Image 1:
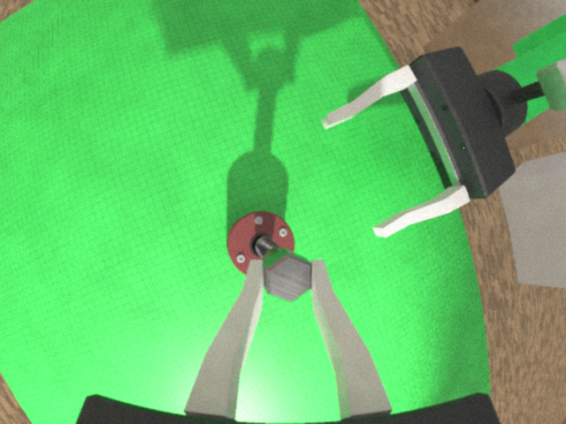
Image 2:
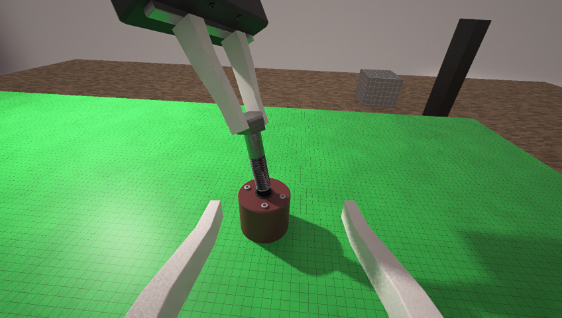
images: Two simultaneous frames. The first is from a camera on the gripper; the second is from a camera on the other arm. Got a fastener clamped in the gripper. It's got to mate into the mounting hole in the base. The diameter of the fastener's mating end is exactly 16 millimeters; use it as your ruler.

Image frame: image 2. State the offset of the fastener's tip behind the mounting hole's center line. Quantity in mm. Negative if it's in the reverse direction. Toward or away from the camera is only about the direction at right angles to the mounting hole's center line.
-1
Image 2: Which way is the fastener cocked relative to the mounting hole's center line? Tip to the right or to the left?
Right
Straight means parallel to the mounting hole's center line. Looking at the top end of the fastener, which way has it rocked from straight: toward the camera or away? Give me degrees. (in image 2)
Away from the camera, 5.1°
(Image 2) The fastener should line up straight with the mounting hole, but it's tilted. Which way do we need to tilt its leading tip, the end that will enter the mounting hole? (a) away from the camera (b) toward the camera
a
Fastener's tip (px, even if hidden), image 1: [265, 245]
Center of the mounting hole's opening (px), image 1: [262, 245]
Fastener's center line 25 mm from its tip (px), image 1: [271, 254]
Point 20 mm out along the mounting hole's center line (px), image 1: [266, 246]
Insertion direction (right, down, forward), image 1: [-0.22, 0.07, 0.97]
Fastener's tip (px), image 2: [263, 187]
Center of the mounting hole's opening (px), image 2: [264, 191]
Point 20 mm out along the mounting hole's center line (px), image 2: [264, 176]
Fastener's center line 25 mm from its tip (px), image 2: [259, 166]
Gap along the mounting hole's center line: 7 mm
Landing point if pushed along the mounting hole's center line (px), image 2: [263, 192]
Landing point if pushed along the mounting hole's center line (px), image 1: [263, 245]
